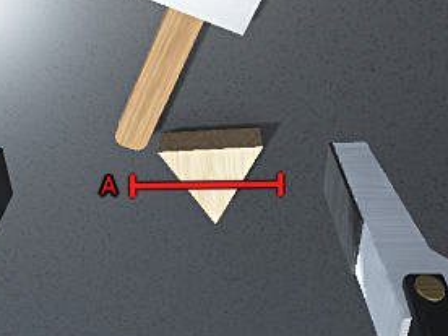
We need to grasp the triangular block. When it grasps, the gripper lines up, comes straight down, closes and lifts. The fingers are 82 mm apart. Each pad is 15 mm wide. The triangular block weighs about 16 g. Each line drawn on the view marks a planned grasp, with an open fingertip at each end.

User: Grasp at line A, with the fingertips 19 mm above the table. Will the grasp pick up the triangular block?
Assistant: No
